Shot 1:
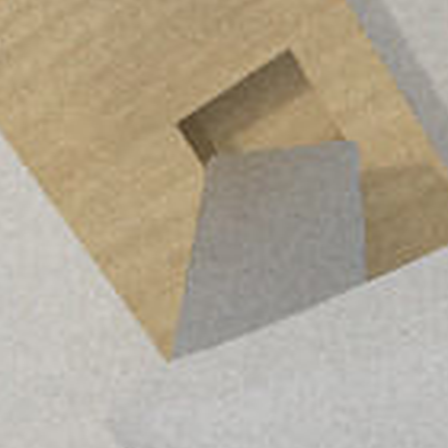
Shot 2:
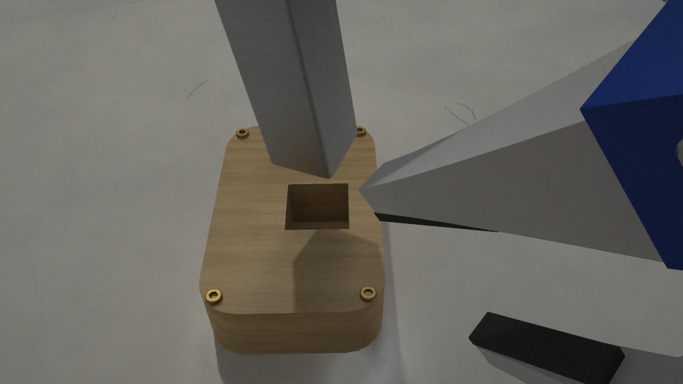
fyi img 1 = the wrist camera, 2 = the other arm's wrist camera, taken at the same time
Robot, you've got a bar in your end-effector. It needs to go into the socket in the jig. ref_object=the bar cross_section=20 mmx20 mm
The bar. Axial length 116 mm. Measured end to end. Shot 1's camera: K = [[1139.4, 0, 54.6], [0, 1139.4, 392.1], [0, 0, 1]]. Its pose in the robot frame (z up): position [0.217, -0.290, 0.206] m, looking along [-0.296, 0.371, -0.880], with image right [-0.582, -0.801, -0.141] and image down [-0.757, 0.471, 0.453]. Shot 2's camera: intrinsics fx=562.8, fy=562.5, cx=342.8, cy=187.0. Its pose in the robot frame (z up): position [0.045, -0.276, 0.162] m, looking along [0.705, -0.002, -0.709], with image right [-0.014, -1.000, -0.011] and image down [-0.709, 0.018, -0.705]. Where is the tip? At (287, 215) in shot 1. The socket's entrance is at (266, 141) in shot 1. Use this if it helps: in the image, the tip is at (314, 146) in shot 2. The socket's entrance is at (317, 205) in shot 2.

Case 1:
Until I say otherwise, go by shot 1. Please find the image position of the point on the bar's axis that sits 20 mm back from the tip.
(283, 288)

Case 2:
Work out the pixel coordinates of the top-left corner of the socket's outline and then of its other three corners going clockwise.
(174, 123), (289, 47), (358, 159), (244, 228)

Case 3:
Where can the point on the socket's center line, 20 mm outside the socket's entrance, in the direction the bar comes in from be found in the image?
(269, 177)

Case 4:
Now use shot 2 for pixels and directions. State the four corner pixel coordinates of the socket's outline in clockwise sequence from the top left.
(288, 184), (348, 183), (349, 228), (284, 230)

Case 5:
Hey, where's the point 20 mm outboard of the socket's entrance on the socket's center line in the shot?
(314, 161)

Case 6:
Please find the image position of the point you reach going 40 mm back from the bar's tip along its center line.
(285, 33)

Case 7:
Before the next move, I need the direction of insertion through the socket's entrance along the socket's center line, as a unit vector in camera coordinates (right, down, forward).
[0.01, 0.71, 0.71]

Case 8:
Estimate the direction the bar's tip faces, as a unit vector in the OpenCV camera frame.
[0.14, 0.63, 0.77]

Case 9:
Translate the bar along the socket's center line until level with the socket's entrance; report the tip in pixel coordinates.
(319, 213)

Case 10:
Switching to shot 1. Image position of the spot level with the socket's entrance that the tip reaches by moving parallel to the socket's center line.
(280, 157)

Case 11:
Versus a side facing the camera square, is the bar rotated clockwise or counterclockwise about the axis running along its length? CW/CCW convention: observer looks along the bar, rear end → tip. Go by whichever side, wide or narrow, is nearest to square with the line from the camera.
counterclockwise

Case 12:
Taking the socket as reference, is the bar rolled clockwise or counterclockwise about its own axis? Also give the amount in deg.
clockwise, 26°

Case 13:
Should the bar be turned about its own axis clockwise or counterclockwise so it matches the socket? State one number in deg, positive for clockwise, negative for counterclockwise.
-26

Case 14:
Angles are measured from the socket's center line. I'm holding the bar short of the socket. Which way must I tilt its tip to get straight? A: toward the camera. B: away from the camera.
B

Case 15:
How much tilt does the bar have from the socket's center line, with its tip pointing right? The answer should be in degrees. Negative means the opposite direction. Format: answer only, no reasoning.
+4

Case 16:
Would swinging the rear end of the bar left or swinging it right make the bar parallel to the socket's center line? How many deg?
right, 4°

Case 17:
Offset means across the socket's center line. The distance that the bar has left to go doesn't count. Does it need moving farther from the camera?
No.

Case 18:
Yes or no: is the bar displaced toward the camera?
No
